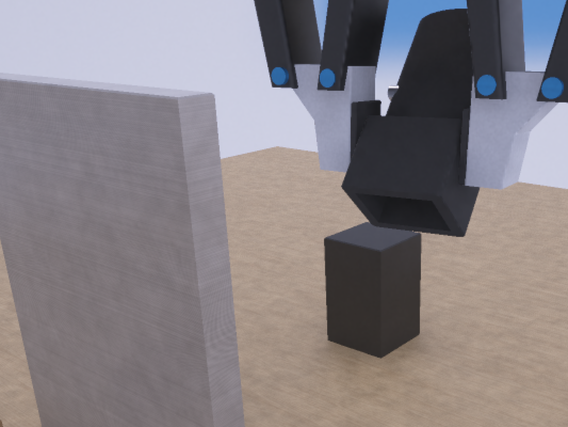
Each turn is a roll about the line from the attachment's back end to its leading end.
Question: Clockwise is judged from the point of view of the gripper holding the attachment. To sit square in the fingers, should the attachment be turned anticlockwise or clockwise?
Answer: anticlockwise
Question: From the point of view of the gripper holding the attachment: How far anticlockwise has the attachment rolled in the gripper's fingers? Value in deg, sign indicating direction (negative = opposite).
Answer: -2
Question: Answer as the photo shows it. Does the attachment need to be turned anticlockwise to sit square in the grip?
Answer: no
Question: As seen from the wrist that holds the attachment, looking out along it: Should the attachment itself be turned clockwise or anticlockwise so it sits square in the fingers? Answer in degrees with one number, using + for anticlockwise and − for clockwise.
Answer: 2
